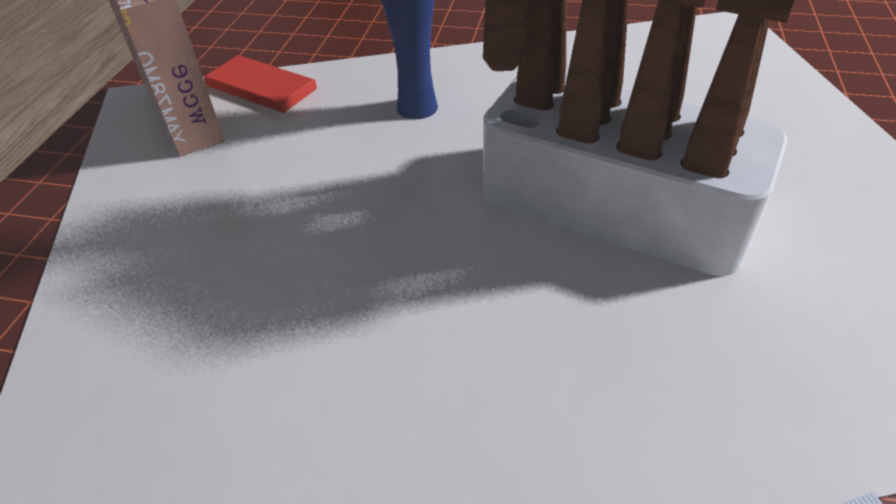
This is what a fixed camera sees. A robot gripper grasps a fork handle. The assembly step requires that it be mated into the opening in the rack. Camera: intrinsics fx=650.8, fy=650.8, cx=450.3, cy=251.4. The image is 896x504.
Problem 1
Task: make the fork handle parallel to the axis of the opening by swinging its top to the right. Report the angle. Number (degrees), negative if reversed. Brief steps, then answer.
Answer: Bottom at x=502, y=68
20 mm back along its center line: x=506, y=11
If it were straight, that would be at x=504, y=12
The difference has a component of 2.8 px to the right
At about 3.09 px/mm, that's 2.8 / 3.09 = 0.9 mm
Its top leans asin(0.9 / 20) = 3° that way, so its bottom points to the left
Answer: -3

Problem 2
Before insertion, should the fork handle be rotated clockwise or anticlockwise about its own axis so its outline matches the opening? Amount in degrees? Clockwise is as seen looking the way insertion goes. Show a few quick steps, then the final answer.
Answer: Across its bottom, its midline runs from x=490, y=68 to x=515, y=68
Matched to the opening, that would run from x=491, y=65 to x=514, y=71
So it's rolled about 31° anticlockwise
Answer: Clockwise, 31 deg

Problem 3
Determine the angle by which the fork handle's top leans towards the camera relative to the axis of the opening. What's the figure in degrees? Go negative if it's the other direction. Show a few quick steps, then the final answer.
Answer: If it were straight, the fork handle would be seen about 60° from end-on
It's seen about 63° from end-on
Its top leans 63 - 60 = 3° further from the camera, so its bottom points nearer to the camera
Answer: -3

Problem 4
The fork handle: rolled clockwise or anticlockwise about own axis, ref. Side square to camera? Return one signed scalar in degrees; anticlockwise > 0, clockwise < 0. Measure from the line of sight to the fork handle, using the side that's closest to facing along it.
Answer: +9
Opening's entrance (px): x=520, y=118
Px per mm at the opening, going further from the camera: 1.6

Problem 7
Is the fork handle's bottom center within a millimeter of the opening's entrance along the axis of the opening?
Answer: No
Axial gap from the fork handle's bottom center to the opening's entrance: 20.4 mm
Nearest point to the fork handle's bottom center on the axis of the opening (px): x=522, y=68
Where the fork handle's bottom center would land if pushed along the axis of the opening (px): x=501, y=118
